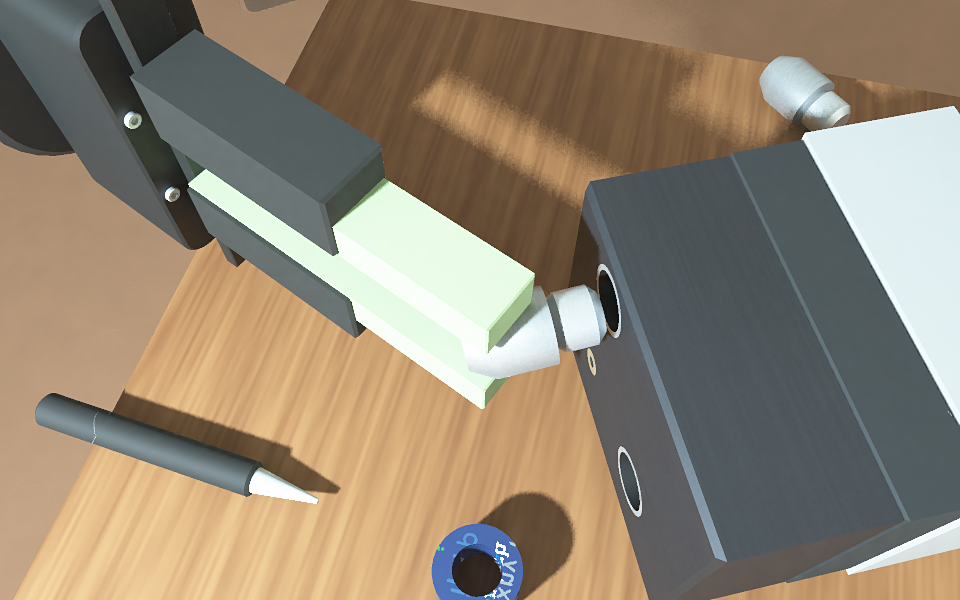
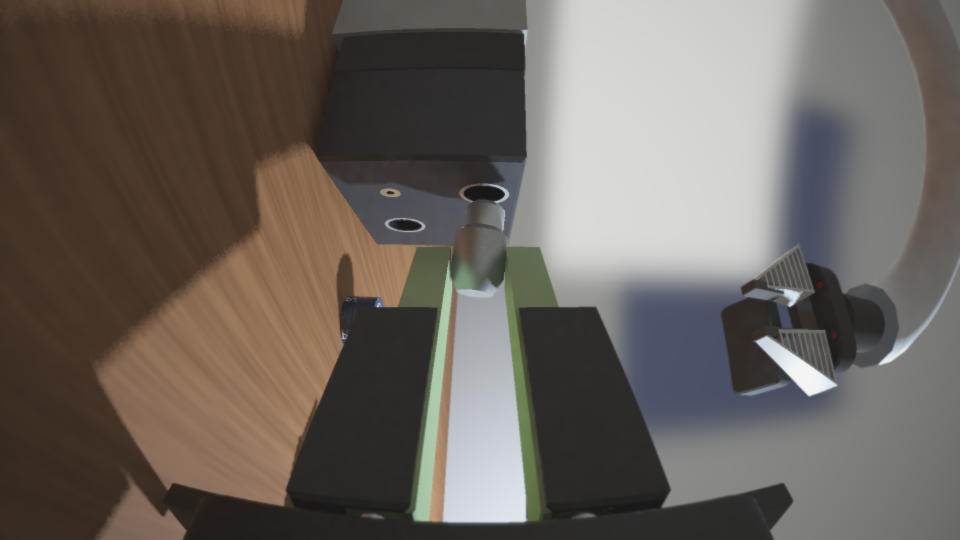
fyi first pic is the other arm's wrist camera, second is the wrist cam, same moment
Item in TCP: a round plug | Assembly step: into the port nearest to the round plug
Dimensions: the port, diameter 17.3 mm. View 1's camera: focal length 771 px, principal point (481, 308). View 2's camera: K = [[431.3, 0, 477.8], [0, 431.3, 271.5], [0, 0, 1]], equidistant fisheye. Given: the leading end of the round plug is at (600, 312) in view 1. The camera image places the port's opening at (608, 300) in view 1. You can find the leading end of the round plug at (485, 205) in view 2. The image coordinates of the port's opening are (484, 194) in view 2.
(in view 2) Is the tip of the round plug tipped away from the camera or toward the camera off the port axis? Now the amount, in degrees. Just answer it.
0°

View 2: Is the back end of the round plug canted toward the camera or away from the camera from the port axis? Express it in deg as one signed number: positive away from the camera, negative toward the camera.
0

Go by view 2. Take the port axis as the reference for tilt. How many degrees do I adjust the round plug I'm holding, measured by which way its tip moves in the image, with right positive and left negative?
-6°

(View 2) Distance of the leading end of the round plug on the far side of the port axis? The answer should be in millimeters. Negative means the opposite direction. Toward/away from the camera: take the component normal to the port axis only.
3.4

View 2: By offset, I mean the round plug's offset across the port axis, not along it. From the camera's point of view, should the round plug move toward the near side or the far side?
Toward the near side.

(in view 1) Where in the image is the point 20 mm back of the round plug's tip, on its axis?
(527, 330)

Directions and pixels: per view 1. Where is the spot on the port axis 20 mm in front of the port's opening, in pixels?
(537, 315)

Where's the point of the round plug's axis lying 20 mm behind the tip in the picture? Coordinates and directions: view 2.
(480, 250)

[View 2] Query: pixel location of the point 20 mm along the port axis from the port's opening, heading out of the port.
(482, 240)

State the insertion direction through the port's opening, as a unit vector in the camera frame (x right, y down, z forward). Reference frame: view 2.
[0.03, -0.97, 0.25]

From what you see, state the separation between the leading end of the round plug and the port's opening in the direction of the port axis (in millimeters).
3.5 mm

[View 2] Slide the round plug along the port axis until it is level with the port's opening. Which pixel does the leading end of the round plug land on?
(486, 197)

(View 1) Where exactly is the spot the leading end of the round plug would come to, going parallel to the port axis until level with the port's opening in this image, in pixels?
(612, 309)

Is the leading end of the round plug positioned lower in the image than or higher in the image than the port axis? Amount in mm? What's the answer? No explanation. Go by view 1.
lower, 2.6 mm
